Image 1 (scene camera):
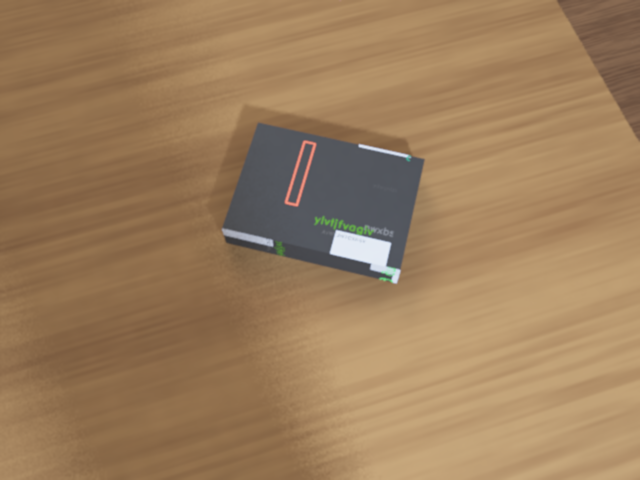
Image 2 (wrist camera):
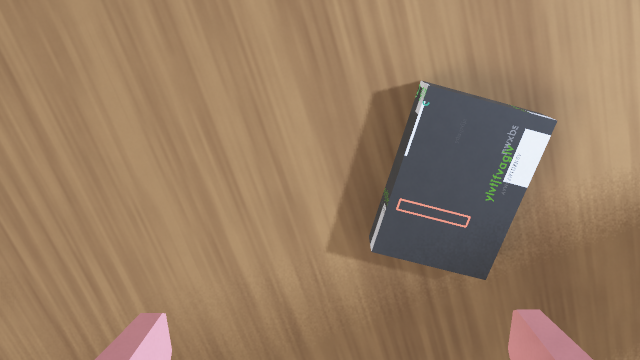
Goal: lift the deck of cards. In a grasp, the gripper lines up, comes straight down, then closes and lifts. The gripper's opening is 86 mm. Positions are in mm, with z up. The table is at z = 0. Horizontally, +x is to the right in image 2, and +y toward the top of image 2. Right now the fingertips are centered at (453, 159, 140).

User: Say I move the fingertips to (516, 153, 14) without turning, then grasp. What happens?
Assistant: It's held firmly, and lifts cleanly.

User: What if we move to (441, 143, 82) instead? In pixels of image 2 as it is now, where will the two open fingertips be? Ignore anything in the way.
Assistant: (192, 271) and (415, 268)

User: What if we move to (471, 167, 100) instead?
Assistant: (260, 237) and (524, 233)

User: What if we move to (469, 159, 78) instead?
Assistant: (266, 228) and (493, 224)

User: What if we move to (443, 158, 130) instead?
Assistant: (145, 313) and (457, 310)

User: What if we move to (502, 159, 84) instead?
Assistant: (352, 235) and (589, 232)

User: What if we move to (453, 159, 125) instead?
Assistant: (186, 298) and (490, 295)
